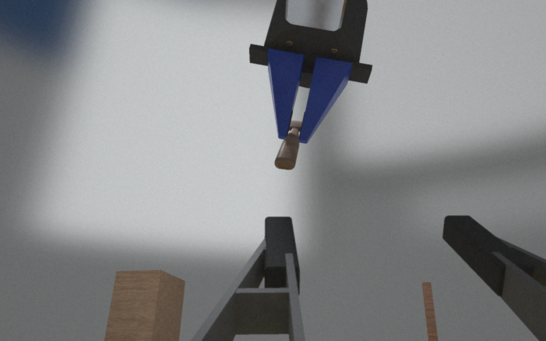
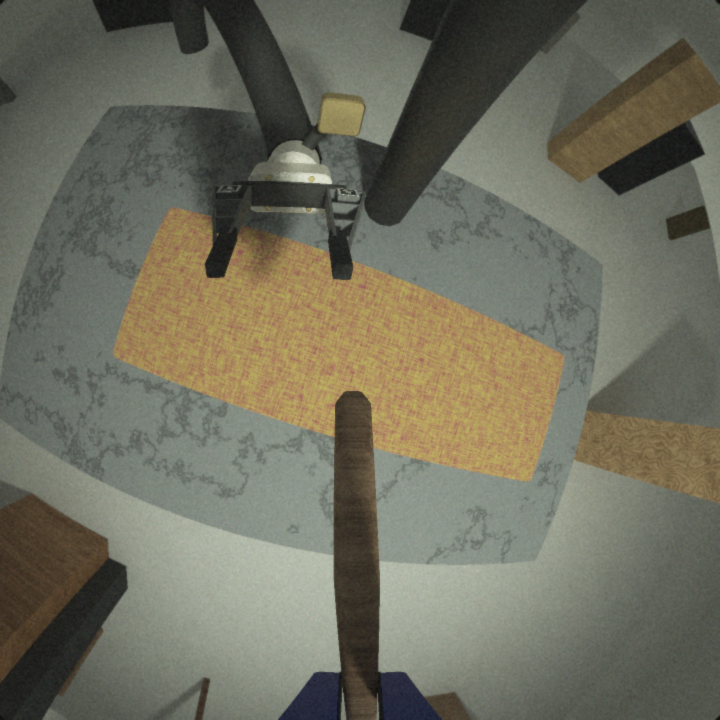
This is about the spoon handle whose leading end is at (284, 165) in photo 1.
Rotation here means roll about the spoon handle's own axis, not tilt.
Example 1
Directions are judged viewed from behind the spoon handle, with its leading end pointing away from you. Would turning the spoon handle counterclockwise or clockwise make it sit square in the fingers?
Counterclockwise

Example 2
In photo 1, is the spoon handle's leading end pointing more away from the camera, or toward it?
Toward
